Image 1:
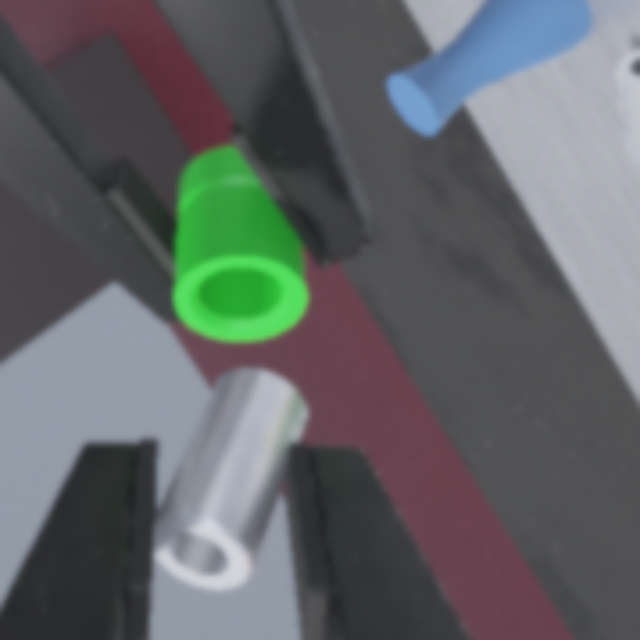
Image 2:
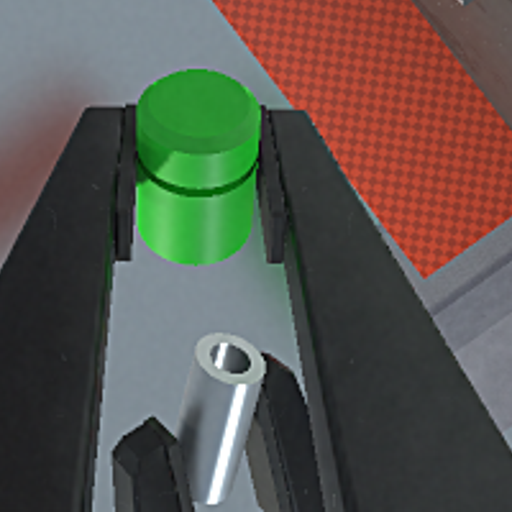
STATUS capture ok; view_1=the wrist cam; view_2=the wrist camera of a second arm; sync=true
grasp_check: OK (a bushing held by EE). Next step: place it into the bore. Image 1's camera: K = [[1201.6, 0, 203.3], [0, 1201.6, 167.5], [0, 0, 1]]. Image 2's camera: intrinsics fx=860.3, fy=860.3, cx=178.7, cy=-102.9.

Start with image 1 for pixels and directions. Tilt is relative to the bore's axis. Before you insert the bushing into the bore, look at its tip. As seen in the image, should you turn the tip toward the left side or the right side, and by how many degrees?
The left side, 18 degrees

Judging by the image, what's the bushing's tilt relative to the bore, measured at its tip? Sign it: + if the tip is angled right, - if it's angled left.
18°

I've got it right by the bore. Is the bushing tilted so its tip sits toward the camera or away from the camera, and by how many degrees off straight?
Tip away from the camera, 9°

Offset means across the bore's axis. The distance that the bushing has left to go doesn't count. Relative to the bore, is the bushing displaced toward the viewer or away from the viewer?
Toward the viewer

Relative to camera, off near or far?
Near

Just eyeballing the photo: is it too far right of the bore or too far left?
It's too far right.

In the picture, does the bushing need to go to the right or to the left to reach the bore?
It needs to go to the left.
